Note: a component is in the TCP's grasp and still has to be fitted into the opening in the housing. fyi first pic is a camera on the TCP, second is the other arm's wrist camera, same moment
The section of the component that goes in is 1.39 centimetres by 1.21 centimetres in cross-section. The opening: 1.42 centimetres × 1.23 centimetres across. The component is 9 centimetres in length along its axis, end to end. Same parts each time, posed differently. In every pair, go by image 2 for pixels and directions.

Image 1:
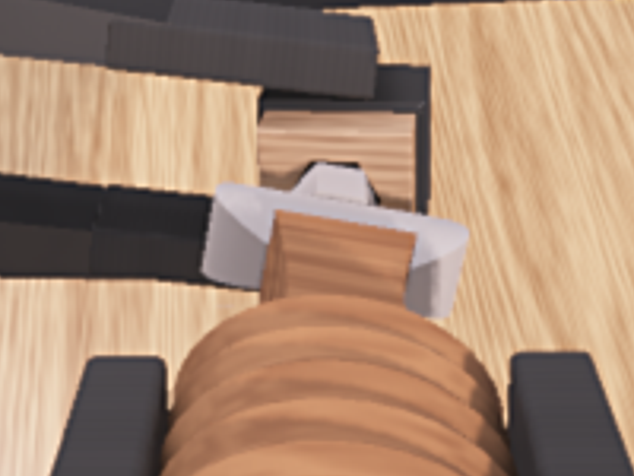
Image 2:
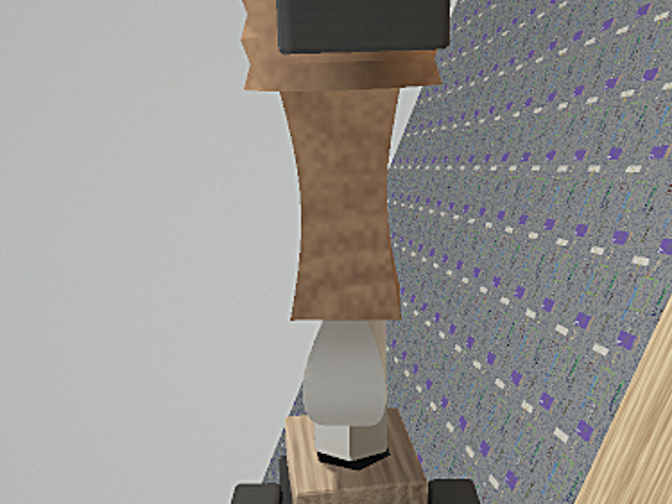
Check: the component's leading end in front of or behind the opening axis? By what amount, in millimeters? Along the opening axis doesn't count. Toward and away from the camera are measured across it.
in front, 0.1 mm
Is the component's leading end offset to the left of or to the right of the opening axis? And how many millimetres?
0.0 mm
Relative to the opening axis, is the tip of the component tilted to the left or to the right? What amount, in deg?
right, 1 deg
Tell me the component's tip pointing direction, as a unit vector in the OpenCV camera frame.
[0.03, 0.95, 0.31]

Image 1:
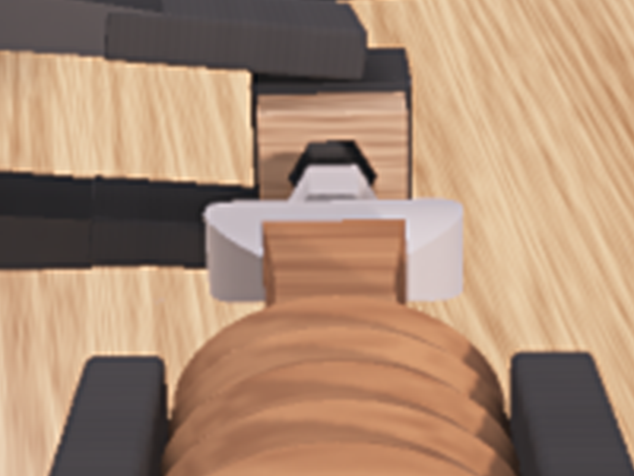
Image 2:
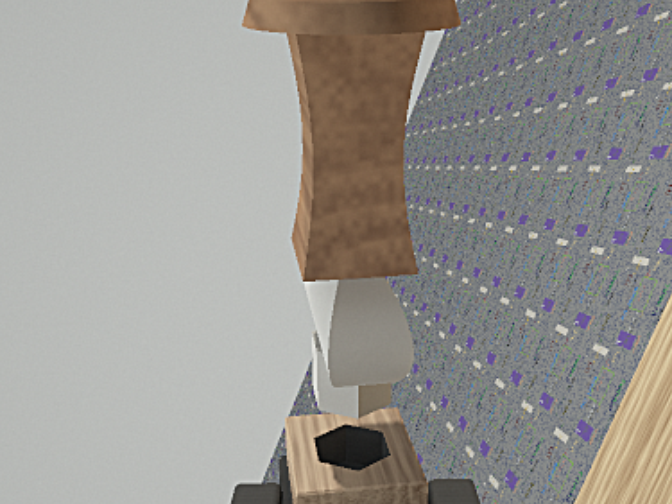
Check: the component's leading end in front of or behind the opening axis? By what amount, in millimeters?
0.0 mm
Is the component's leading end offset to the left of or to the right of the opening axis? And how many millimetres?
0.0 mm
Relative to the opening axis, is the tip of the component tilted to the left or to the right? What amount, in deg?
0 deg
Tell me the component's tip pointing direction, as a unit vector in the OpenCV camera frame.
[0.01, 0.91, 0.41]

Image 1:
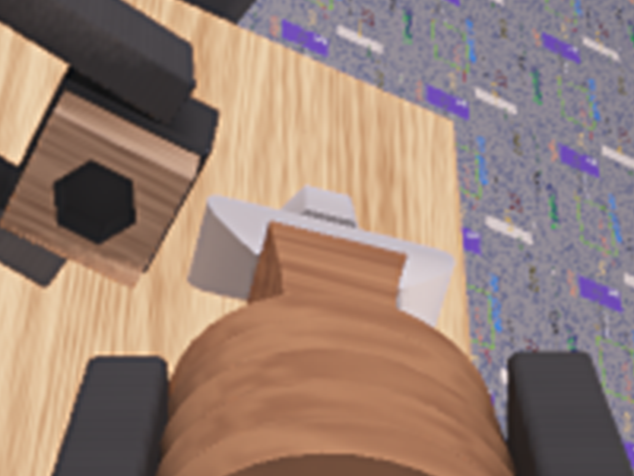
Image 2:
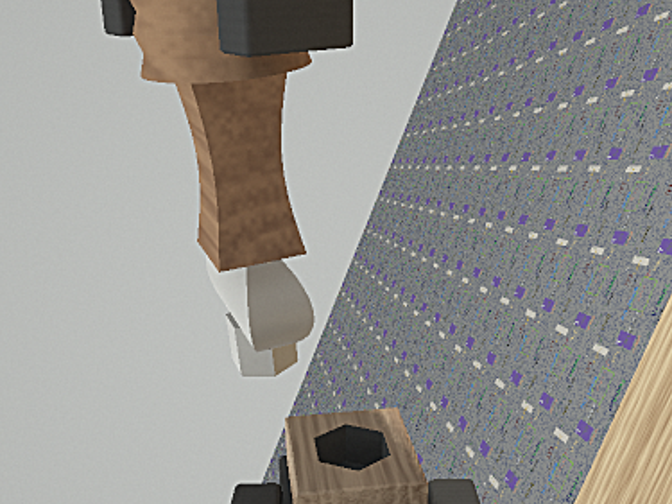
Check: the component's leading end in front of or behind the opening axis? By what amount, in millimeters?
behind, 29.9 mm
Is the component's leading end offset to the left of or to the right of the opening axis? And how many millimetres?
left, 15.7 mm
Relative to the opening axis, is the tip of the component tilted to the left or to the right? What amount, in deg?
right, 4 deg
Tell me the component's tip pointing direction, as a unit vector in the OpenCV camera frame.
[0.08, 0.90, 0.42]

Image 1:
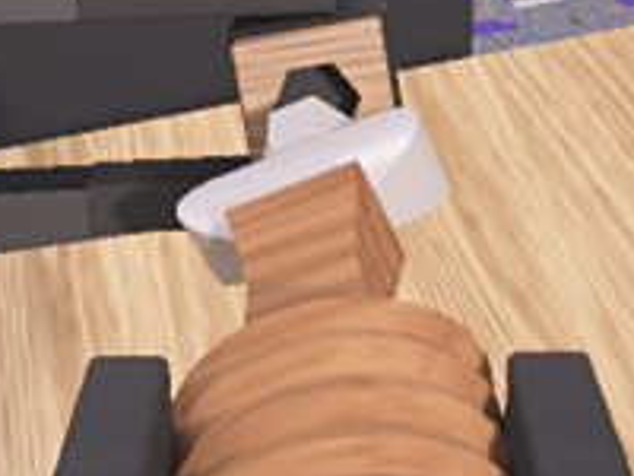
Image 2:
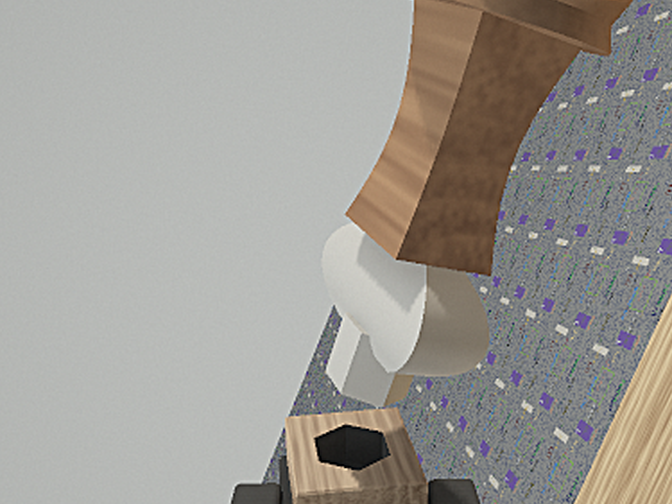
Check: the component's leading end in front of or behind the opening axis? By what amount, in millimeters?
in front, 1.0 mm
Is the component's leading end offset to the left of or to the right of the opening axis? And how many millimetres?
right, 2.2 mm
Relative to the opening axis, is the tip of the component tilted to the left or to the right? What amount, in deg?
left, 18 deg
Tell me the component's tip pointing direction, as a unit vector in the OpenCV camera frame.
[-0.29, 0.89, 0.34]

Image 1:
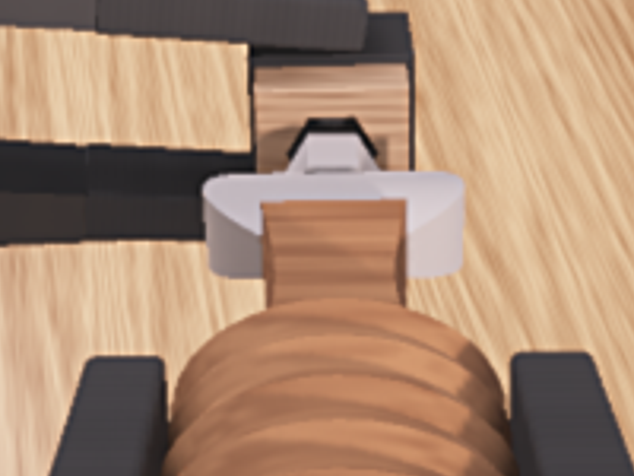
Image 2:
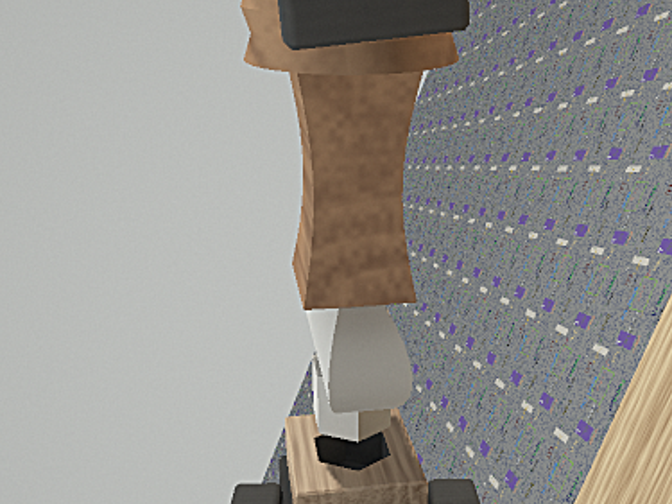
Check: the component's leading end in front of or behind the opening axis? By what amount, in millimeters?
0.0 mm
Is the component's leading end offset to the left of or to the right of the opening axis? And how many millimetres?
0.0 mm
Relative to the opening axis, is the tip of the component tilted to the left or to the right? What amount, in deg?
0 deg
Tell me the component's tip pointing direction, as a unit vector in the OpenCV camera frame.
[0.01, 0.91, 0.41]
